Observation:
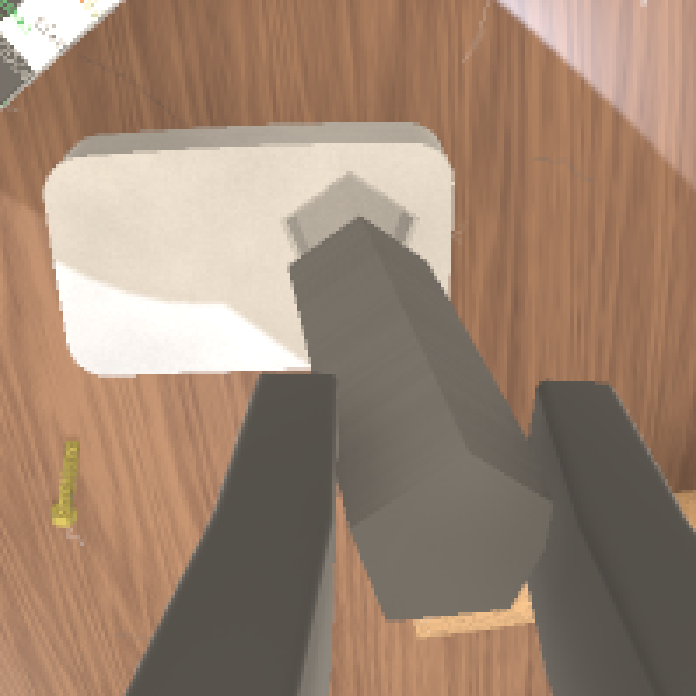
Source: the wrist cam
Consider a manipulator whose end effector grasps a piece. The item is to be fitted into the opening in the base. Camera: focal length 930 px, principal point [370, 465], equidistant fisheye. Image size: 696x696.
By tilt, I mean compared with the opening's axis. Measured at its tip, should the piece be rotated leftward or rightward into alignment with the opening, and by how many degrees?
Rightward, 7°
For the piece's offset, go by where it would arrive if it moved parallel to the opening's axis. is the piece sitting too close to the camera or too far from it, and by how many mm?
too close to the camera, 2.0 mm
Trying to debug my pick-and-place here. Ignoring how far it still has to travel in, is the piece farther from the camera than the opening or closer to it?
Closer
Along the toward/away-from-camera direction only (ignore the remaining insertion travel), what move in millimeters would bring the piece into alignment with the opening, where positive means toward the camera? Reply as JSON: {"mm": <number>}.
{"mm": -2.0}
